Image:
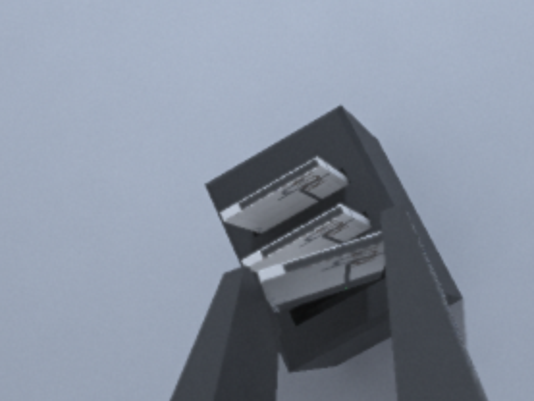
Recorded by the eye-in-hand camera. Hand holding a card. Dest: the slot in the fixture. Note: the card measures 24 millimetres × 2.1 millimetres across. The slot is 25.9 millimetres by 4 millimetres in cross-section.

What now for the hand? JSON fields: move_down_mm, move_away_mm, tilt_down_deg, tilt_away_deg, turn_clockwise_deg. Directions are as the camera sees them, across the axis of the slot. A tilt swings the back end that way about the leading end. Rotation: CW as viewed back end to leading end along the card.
{"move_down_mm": -0.5, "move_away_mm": -0.7, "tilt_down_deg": 11, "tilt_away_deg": 15, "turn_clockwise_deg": -8}
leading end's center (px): (325, 291)
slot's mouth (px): (341, 291)
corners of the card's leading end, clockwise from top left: (268, 303), (377, 268), (380, 278), (271, 313)
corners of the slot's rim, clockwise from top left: (288, 310), (388, 255), (396, 271), (295, 326)
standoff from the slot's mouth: 11 mm
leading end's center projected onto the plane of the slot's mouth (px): (338, 293)
